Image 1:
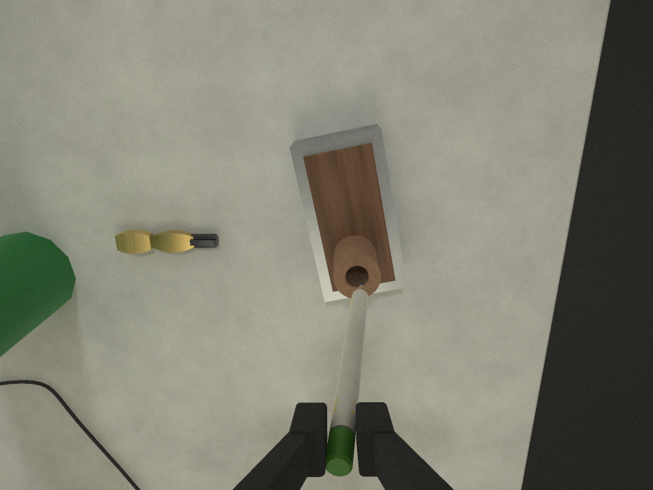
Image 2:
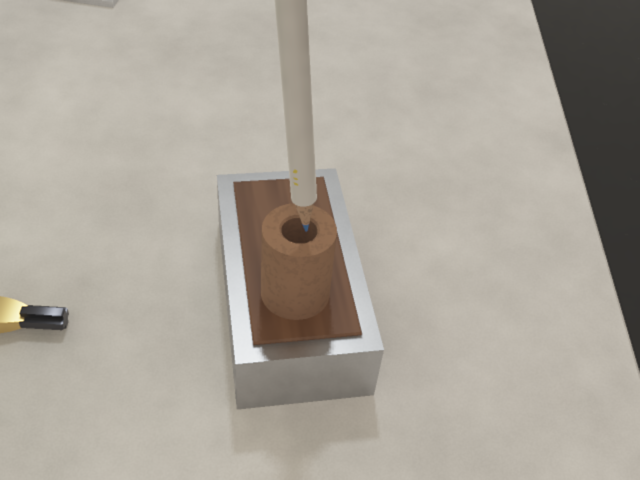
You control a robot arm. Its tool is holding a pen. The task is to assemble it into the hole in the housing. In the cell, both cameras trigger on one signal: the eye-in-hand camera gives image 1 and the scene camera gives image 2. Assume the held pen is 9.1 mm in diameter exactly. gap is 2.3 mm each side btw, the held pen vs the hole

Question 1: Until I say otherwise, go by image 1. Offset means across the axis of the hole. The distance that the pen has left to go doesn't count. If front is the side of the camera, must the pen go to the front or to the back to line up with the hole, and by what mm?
To the front, 4 mm.

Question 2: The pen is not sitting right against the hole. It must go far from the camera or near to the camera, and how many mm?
Near to the camera, by 4 mm.

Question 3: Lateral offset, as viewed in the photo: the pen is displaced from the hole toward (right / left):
Right

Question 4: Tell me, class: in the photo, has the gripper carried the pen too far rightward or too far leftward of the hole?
It has carried it too far rightward.

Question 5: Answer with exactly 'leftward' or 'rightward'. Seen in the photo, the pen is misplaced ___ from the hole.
rightward

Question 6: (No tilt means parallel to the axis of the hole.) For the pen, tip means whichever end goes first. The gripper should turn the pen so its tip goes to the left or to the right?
So the tip goes to the left.

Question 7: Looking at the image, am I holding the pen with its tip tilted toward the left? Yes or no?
No

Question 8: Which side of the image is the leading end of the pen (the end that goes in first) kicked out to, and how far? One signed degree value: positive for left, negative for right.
-6°
